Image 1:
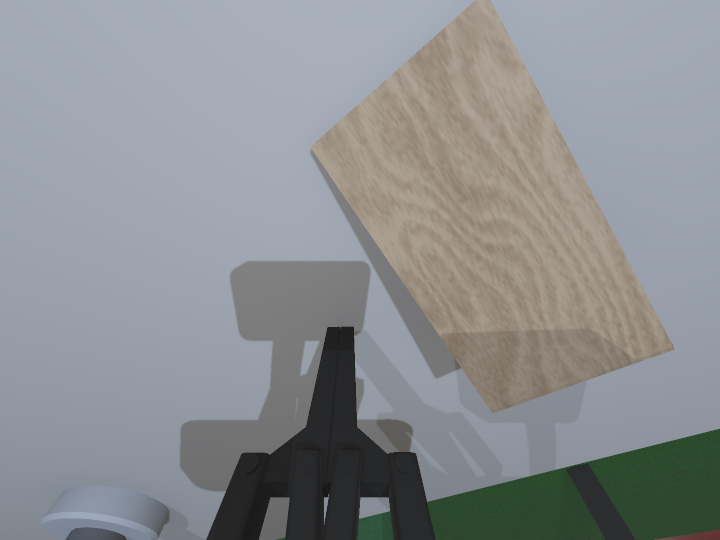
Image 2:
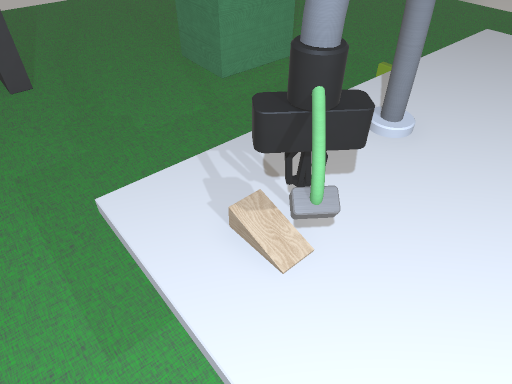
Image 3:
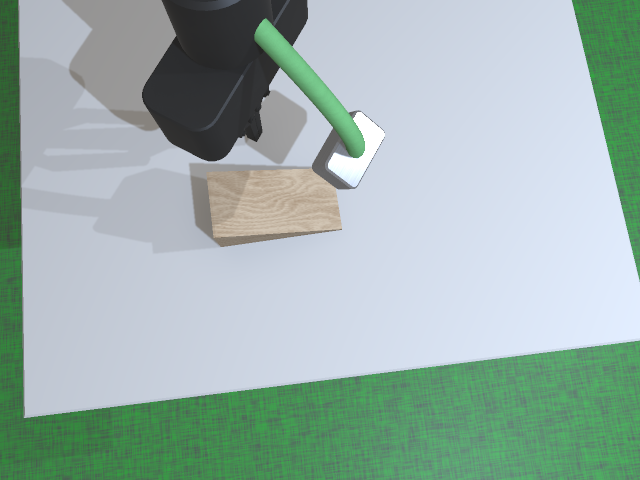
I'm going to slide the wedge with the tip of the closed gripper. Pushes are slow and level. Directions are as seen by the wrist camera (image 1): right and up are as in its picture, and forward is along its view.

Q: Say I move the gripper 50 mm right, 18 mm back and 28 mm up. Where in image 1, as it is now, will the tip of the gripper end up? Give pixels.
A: [469, 272]

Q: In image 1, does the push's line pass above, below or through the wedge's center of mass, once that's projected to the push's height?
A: Through it

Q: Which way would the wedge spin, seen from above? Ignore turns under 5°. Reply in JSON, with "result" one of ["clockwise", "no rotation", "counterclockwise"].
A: {"result": "no rotation"}

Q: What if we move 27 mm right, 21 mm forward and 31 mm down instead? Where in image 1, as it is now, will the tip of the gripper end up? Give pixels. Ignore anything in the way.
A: [395, 384]
